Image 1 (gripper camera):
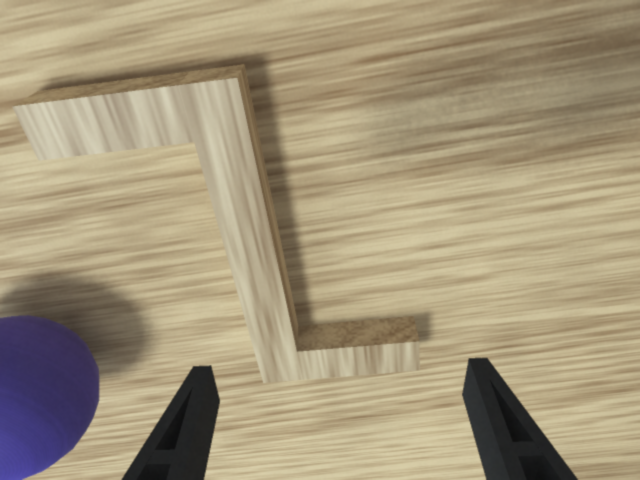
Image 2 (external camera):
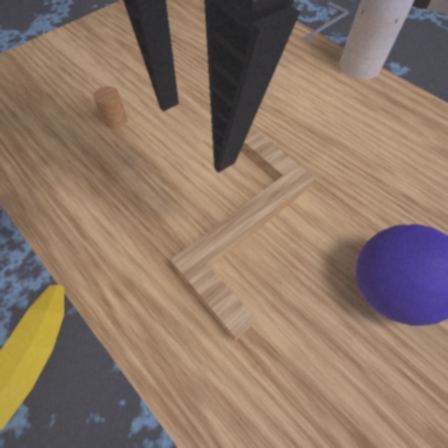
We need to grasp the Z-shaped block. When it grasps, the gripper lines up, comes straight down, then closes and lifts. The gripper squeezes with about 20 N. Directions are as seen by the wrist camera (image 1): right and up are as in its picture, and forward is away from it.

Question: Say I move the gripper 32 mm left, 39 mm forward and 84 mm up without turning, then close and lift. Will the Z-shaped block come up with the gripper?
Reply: No.

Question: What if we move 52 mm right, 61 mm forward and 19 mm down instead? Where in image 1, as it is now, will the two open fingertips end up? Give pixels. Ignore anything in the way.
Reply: (406, 385) and (565, 381)

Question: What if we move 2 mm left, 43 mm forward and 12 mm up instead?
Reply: (239, 302) and (416, 296)

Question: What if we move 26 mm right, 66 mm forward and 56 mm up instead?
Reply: (328, 170) and (481, 163)
